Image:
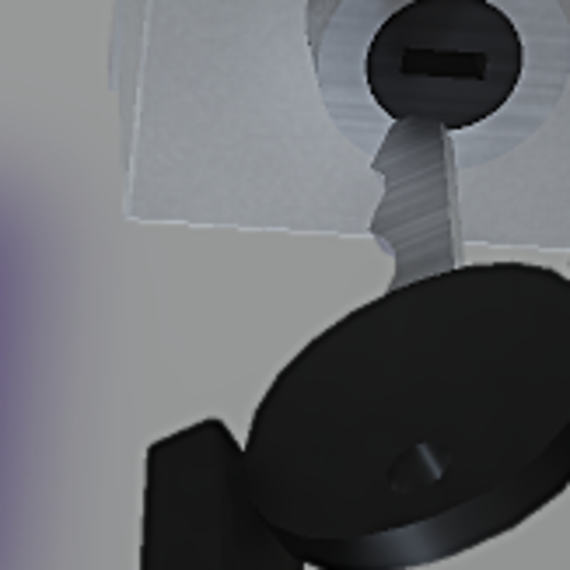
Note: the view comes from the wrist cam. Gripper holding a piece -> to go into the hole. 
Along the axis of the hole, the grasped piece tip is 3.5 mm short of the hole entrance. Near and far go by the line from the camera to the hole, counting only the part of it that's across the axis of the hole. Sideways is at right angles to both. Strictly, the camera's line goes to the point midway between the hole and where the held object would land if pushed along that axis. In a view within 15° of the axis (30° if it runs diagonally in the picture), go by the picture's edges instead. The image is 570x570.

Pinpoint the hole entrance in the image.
[444, 63]
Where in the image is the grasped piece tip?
[408, 128]
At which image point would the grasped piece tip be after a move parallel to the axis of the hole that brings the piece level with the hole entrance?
[402, 106]
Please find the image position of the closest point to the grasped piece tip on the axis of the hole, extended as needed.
[451, 85]
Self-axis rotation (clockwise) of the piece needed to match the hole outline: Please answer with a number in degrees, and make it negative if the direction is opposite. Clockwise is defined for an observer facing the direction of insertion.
+35
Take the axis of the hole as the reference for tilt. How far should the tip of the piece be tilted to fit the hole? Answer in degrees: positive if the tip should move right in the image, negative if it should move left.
-7°
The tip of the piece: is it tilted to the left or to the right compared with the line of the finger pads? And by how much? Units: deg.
5° right
